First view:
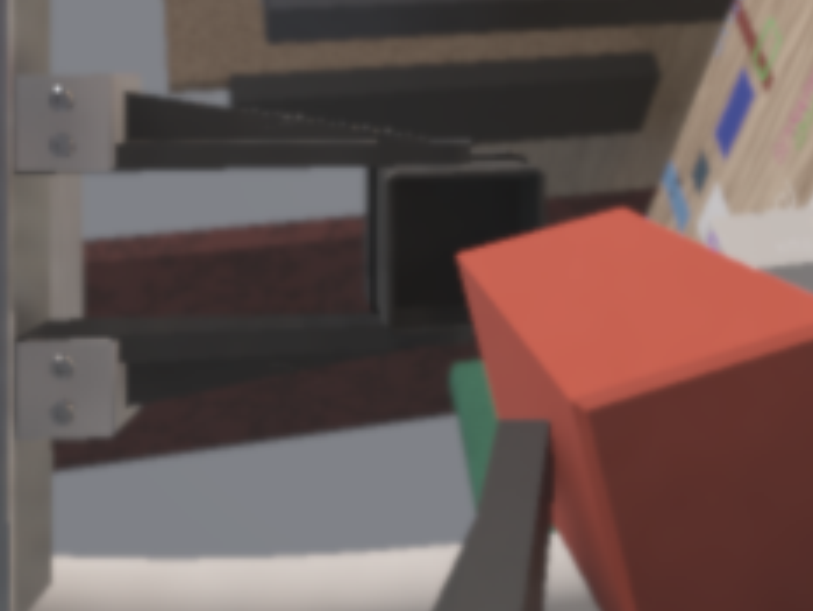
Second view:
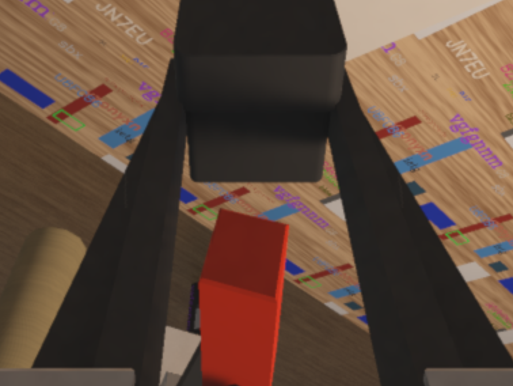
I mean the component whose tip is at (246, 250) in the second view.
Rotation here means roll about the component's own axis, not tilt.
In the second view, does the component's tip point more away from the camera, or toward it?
toward
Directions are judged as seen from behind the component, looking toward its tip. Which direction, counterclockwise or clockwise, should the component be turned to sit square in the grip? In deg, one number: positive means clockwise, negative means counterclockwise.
13.6
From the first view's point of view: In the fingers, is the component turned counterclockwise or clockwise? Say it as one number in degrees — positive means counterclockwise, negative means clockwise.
13.6
